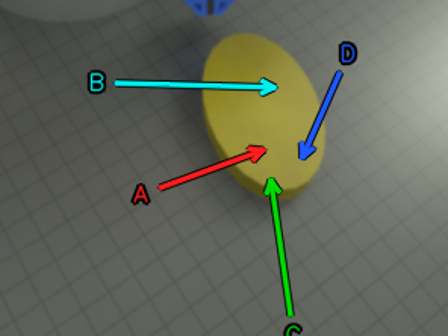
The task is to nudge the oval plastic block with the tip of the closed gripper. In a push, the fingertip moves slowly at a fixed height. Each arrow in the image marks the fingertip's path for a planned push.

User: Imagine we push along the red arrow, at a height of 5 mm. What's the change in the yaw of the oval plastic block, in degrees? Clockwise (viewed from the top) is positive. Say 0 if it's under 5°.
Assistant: -29
